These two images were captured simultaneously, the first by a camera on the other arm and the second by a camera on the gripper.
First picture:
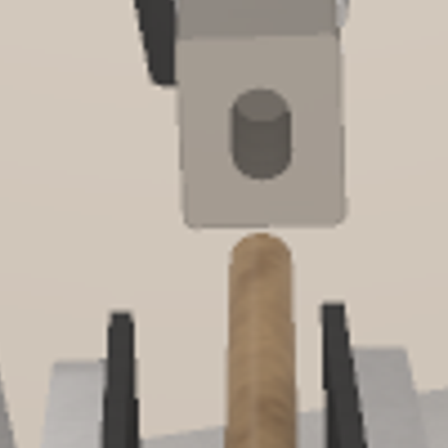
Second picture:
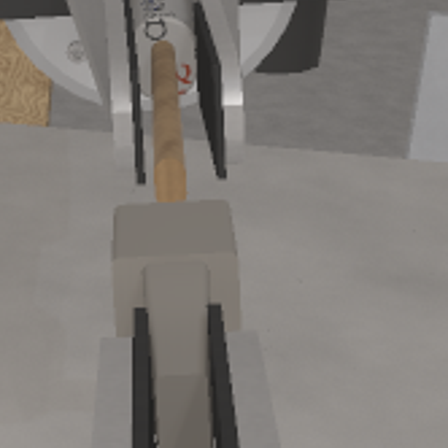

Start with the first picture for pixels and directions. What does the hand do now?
It's lined up and straight, so push it straight on.
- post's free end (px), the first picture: x=261, y=282
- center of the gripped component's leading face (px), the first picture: x=261, y=134
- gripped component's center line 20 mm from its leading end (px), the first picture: x=261, y=53
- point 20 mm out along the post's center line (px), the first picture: x=261, y=173
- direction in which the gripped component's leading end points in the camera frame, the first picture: [-0.03, 0.28, -0.96]
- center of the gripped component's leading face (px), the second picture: x=175, y=267
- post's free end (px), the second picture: x=170, y=183
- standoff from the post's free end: 28.0 mm
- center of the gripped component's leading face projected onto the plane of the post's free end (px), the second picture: x=170, y=183
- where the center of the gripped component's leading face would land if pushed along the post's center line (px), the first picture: x=261, y=280
